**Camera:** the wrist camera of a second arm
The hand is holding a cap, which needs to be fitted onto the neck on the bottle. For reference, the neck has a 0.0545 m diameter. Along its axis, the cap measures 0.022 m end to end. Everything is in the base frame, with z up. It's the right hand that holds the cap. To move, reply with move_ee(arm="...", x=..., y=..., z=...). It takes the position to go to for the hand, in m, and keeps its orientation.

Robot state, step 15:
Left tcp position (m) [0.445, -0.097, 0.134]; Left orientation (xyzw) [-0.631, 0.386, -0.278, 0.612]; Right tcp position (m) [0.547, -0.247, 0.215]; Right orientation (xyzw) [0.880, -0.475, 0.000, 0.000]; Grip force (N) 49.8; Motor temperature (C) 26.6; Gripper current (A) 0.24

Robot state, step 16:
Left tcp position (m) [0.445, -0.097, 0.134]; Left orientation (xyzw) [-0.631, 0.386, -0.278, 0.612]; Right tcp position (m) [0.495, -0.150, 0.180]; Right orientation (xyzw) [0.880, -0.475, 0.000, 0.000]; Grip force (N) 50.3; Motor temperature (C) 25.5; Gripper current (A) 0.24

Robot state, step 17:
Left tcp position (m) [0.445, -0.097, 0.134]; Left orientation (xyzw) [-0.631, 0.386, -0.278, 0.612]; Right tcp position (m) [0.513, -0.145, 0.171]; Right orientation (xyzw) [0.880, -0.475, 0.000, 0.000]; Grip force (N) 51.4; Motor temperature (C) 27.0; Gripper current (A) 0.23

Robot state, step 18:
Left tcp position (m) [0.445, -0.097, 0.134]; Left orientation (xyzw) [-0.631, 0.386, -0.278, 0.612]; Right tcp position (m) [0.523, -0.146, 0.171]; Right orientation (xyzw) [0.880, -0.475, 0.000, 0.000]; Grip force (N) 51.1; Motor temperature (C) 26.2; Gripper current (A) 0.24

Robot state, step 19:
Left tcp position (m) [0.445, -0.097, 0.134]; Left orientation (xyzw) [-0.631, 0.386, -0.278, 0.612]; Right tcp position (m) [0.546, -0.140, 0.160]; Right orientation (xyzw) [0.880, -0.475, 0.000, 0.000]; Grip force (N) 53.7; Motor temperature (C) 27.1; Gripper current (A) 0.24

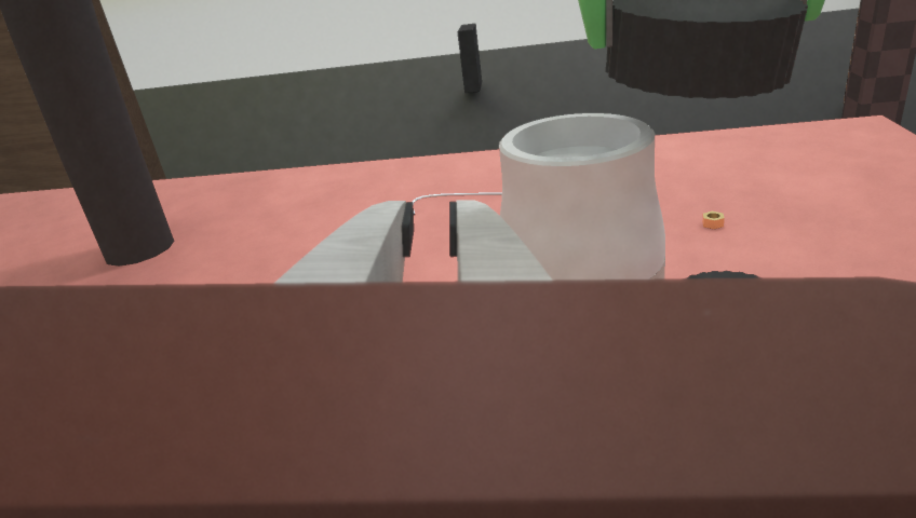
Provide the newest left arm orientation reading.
[-0.631, 0.386, -0.278, 0.612]

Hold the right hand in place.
move_ee(arm="right", x=0.546, y=-0.140, z=0.160)
